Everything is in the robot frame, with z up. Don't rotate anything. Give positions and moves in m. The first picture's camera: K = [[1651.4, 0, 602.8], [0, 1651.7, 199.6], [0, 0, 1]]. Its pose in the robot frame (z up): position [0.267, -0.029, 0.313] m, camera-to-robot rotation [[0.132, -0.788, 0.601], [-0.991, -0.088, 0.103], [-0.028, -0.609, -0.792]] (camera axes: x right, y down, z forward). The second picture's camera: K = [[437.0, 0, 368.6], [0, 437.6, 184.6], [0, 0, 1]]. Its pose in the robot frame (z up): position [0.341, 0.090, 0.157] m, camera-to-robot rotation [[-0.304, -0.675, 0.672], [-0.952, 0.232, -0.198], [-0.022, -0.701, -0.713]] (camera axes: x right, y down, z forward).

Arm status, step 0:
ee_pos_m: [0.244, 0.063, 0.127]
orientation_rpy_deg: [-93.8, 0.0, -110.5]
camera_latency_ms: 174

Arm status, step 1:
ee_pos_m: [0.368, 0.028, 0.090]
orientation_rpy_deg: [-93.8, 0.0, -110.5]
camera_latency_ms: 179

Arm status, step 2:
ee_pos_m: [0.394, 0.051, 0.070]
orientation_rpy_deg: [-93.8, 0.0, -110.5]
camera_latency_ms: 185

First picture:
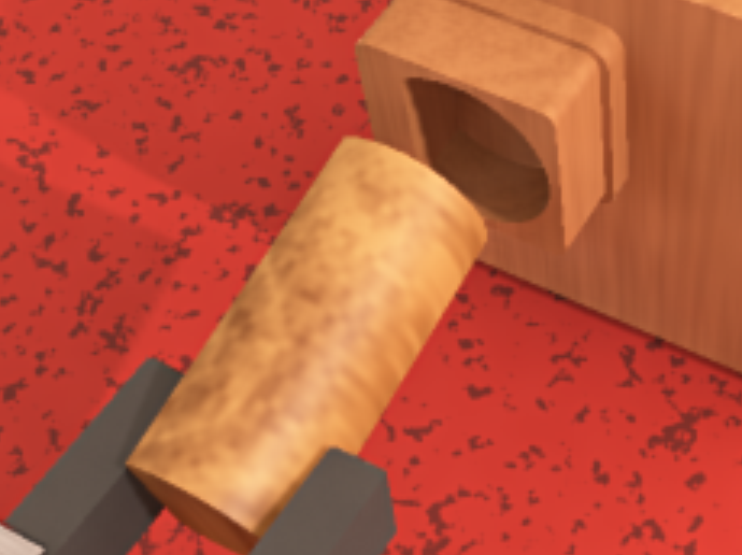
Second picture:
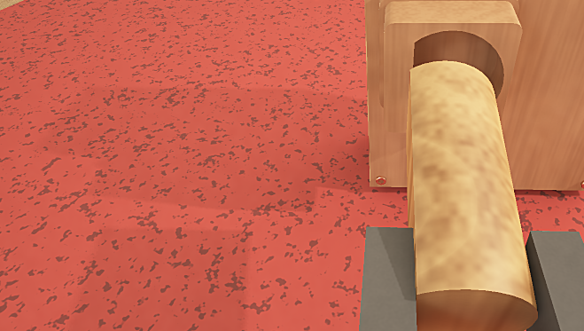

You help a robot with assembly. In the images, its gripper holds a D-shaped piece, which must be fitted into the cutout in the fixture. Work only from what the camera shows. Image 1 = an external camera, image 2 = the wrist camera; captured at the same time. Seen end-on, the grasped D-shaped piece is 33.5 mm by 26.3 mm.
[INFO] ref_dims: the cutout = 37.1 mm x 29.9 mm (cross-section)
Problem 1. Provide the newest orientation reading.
[-93.8, 0.0, -110.5]
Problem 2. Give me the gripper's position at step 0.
[0.244, 0.063, 0.127]
